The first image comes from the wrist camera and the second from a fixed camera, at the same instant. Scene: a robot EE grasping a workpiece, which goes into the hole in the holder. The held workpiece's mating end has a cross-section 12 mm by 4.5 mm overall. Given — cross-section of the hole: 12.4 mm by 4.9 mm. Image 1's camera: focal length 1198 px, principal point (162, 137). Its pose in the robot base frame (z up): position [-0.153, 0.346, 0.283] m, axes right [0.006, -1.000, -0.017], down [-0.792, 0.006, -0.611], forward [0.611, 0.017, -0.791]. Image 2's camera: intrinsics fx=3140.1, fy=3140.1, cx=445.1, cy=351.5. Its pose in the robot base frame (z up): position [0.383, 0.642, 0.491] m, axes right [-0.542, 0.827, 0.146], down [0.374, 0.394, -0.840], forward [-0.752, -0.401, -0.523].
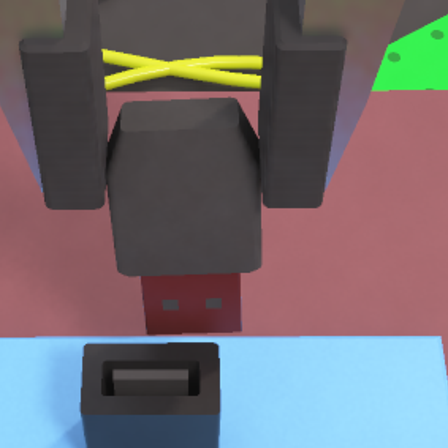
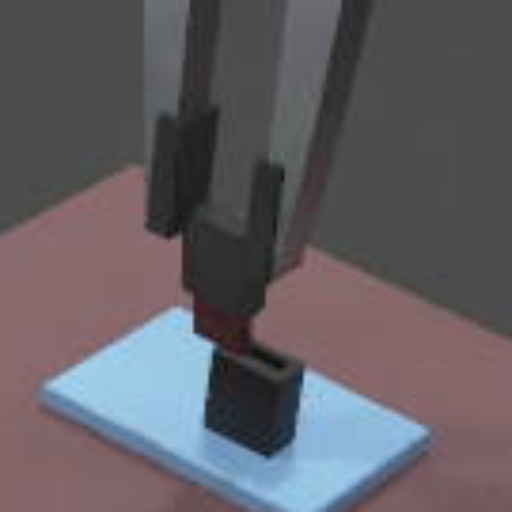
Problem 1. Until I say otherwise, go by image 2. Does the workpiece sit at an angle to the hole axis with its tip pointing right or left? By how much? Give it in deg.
4° right

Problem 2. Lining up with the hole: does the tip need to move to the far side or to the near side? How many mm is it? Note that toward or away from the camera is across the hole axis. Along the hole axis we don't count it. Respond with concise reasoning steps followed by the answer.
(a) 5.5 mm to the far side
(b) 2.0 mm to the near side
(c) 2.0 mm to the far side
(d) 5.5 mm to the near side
Image 2: tip at (222, 340), hole at (258, 356)
Image 1: tip at (194, 321), hole at (150, 378)
Let g be the gap along the axis, d the offset away from image 2's camera, and s the offset to the right in image 2
s ≈ -7.8 mm
In image 2 it looks 2.3 mm out along the axis: 0.85 g + 0.53 d = 2.3
In image 1 it looks 6.7 mm out along the axis: 0.44 g - 0.79 d - 0.43 s = 6.7
Solving: g = 4.0 mm, d = -2.0 mm
=> c

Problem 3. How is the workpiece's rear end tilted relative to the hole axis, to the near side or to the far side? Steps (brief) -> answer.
If it were straight, the workpiece would be seen about 58° from end-on
It's seen about 46° from end-on
Its rear end leans 58 - 46 = 12° to the near side, so its tip points to the far side
=> Near side
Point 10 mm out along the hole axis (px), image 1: (148, 340)
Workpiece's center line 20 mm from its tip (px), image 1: (186, 206)
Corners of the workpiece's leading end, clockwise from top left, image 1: (147, 309), (240, 306), (242, 333), (146, 336)
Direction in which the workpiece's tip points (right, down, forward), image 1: [0.06, 0.77, 0.64]
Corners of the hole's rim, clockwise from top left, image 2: (227, 349), (241, 340), (289, 364), (276, 373)
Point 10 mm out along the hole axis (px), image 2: (264, 315)
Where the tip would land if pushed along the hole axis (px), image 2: (220, 356)
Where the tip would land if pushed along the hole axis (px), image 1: (194, 336)

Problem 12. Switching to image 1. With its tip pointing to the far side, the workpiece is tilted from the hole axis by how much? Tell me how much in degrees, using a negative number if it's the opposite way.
-13

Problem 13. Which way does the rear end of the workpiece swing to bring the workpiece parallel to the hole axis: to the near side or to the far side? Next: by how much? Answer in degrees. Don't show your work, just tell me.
13° to the near side
